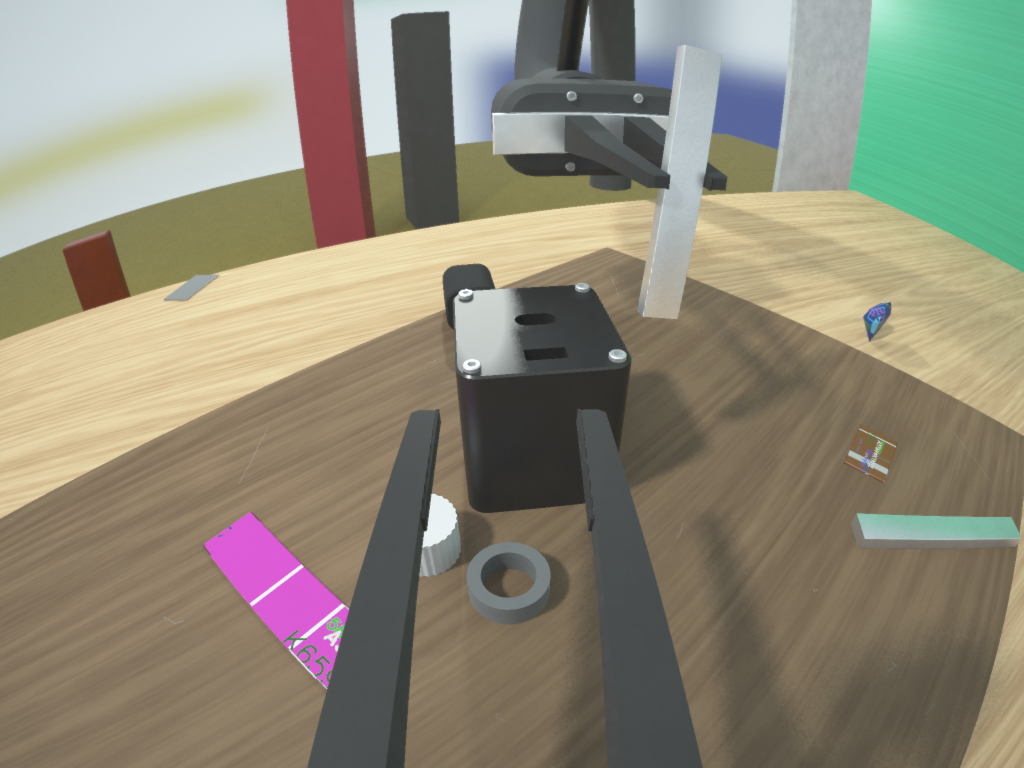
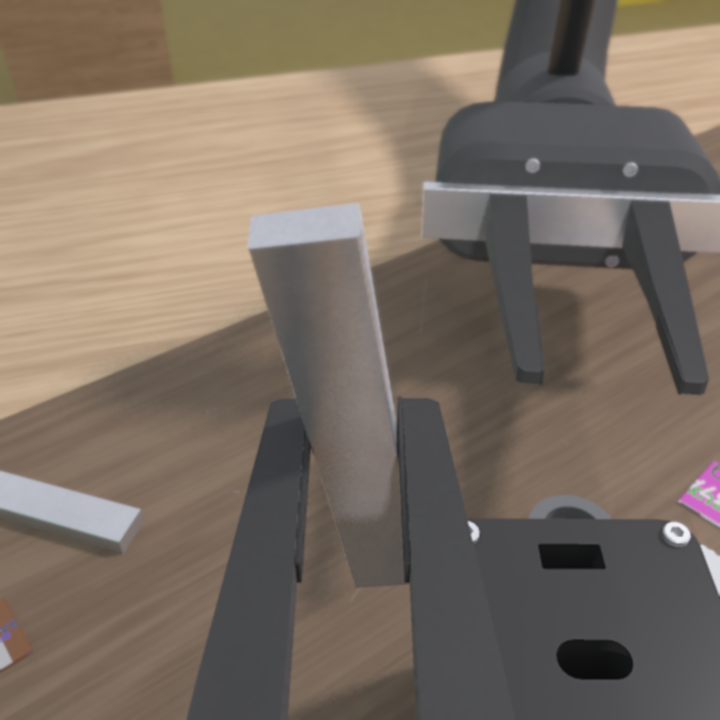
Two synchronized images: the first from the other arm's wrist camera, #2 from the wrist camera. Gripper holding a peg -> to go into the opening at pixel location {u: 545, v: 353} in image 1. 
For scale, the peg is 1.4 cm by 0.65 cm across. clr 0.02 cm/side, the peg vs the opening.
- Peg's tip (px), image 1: (657, 314)
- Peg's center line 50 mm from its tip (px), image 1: (682, 177)
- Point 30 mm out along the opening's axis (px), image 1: (547, 271)
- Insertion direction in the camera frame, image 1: [0.02, 0.82, 0.58]
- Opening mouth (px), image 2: (571, 556)
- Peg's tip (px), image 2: (387, 571)
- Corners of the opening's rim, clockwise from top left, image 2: (537, 543), (599, 543), (606, 569), (542, 569)
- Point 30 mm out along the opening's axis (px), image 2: (596, 469)
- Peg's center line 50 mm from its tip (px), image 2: (354, 435)
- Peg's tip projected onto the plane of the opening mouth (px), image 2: (386, 591)
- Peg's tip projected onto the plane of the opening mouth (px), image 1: (655, 332)
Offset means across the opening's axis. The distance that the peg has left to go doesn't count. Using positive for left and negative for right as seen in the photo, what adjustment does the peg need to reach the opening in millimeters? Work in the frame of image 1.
+37.8 mm
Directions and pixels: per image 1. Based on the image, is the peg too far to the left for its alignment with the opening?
No
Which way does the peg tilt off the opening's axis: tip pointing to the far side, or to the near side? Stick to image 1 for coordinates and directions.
Near side
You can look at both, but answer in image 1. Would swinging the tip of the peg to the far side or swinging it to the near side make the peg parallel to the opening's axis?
Far side
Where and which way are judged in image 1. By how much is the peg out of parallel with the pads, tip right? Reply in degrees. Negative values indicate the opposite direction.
-7
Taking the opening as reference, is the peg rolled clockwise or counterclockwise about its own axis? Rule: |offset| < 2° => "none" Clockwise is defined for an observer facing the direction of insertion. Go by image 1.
none
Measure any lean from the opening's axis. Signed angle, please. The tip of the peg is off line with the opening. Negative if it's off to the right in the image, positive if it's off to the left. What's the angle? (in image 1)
5°
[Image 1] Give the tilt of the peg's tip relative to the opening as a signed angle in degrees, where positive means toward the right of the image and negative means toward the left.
-5°
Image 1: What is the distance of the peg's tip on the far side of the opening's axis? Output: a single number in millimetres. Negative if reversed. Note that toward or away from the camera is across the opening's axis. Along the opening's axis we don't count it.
21.2
